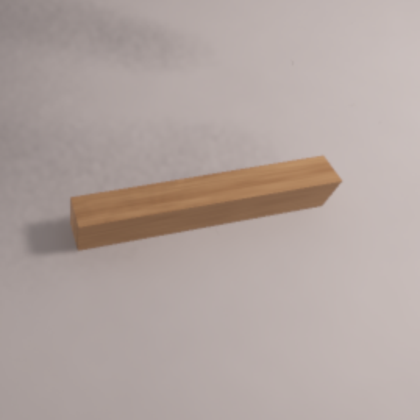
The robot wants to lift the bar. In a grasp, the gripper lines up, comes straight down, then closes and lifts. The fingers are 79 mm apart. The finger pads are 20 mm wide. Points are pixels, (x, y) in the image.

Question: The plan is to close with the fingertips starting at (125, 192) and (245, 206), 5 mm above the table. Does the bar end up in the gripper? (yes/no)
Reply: no
